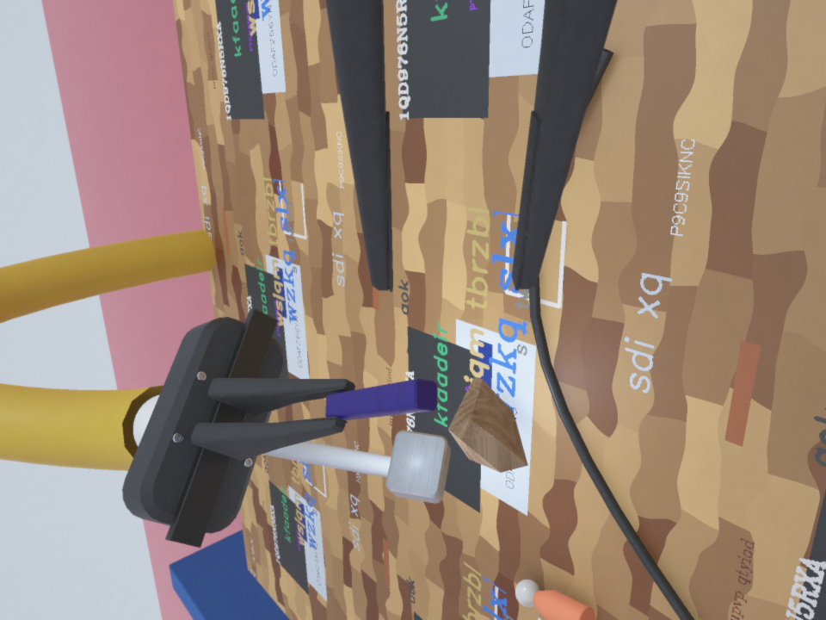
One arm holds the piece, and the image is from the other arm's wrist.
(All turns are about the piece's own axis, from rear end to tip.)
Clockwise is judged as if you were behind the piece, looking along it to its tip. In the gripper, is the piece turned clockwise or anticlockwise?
Clockwise
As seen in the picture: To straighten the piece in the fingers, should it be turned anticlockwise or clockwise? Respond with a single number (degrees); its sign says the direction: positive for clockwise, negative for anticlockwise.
15
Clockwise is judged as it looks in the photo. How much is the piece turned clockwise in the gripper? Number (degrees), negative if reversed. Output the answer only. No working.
-15
